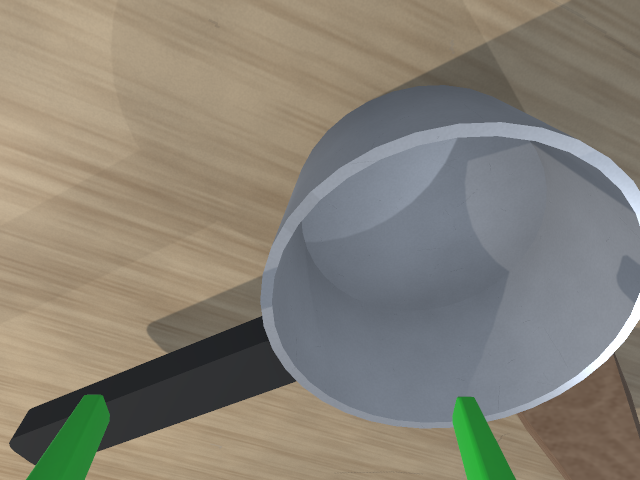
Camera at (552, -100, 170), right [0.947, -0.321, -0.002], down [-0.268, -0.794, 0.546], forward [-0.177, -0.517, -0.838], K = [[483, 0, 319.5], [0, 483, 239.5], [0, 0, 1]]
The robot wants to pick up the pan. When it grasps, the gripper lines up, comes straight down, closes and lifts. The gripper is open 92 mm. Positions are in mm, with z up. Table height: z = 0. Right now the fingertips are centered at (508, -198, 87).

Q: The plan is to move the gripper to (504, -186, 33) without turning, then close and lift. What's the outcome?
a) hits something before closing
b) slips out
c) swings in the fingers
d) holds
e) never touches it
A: d

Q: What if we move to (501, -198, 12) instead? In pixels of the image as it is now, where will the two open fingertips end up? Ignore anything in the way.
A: (161, 252) and (394, 253)
